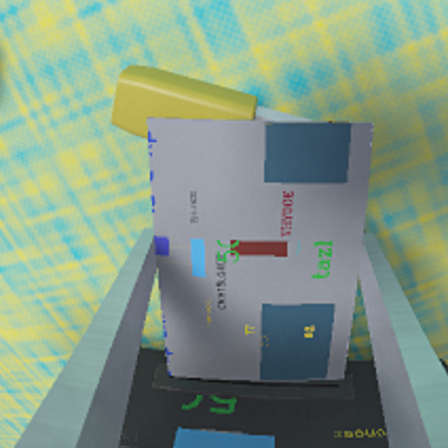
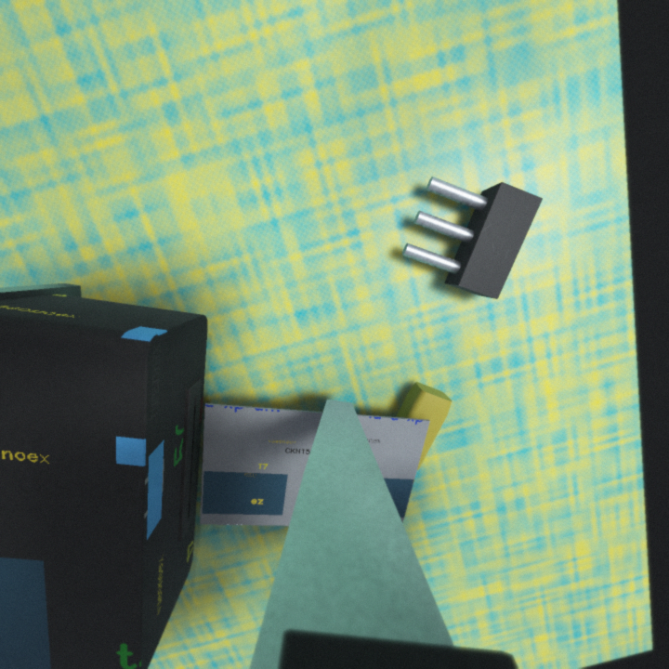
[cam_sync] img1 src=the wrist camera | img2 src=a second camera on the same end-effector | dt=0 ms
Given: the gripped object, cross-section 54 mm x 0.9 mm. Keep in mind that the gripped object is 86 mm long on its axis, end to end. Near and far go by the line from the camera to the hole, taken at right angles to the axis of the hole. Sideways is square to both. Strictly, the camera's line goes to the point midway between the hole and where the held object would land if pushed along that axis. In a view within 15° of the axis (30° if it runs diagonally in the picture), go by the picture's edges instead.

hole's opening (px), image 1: (253, 383)
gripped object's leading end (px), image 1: (256, 380)
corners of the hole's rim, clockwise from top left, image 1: (172, 374), (336, 384), (336, 387), (171, 377)
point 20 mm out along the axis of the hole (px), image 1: (254, 344)
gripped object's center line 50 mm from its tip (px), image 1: (258, 251)
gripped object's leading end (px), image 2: (202, 467)
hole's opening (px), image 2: (191, 460)
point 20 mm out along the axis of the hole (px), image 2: (244, 466)
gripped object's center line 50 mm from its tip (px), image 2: (331, 472)
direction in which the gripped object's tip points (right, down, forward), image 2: [-0.98, -0.11, -0.15]
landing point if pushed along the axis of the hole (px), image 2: (189, 466)
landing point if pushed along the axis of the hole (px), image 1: (256, 388)
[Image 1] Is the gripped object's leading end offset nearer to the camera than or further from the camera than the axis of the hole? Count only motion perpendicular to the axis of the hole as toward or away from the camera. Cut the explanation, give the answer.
nearer
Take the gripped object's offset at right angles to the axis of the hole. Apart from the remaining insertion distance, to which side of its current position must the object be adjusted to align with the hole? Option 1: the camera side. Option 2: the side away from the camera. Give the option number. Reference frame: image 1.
2
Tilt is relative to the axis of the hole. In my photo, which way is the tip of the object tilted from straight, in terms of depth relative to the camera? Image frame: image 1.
Toward the camera
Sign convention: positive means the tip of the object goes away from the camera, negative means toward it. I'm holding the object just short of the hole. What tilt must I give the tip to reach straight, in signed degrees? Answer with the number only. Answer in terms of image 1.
5
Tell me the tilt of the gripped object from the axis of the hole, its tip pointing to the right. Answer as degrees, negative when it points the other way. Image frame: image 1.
0
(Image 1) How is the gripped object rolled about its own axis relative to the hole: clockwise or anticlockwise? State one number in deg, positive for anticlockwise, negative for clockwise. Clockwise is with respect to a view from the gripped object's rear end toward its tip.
3
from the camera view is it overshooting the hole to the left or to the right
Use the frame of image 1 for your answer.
to the right
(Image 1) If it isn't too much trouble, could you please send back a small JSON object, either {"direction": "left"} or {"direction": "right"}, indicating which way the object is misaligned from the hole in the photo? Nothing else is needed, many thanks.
{"direction": "right"}
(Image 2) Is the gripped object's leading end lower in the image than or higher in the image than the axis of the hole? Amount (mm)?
lower, 1.9 mm
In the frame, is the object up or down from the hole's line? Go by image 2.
It's down from the line in the frame.
